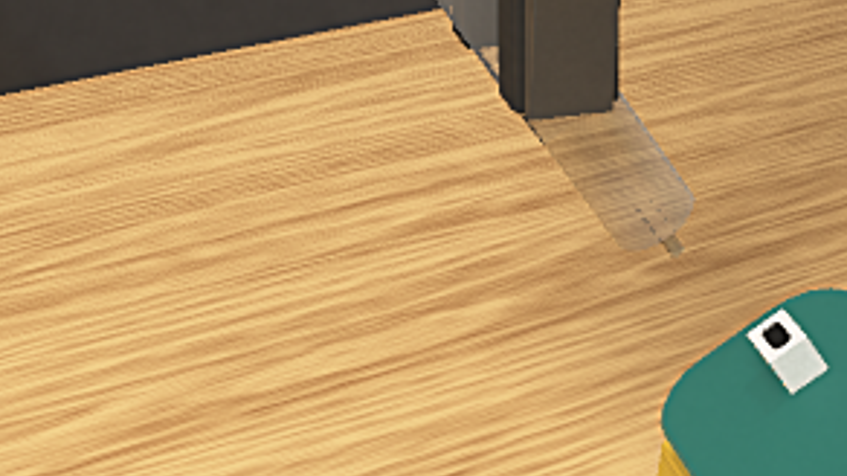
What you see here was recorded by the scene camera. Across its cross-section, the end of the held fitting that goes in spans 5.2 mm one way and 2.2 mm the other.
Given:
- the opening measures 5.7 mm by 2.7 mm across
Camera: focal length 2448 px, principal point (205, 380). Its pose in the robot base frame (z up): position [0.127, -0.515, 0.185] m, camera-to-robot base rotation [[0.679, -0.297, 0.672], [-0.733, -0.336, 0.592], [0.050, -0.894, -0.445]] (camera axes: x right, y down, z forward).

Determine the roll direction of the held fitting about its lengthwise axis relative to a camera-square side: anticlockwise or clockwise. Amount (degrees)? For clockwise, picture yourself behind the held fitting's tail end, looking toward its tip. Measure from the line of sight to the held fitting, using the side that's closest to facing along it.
Hard to tell from this view: probably between 11° clockwise and 21° anticlockwise. I'd look again from closer, or from another side.
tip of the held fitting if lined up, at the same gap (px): (699, 227)
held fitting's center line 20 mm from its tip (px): (596, 138)
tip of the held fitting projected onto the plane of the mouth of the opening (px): (751, 353)

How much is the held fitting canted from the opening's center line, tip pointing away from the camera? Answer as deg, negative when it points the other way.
0
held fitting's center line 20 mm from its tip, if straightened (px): (596, 138)

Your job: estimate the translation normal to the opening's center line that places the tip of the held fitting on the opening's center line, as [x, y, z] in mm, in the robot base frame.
[2.6, -1.9, 2.6]
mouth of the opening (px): (776, 335)

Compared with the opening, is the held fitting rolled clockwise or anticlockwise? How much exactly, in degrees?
Can't tell exactly from this view: probably between 15° clockwise and 17° anticlockwise. A closer look or another angle would help.

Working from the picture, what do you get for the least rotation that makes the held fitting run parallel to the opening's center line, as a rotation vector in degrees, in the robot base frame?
[0, 0, 0]

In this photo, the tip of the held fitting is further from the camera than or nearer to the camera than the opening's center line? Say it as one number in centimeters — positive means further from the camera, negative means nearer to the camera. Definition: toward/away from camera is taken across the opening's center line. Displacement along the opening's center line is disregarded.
0.0

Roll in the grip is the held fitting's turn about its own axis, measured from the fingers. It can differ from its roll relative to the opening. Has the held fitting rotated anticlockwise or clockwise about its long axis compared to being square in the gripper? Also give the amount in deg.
Hard to tell from this view: probably between 26° clockwise and 6° anticlockwise. I'd look again from closer, or from another side.
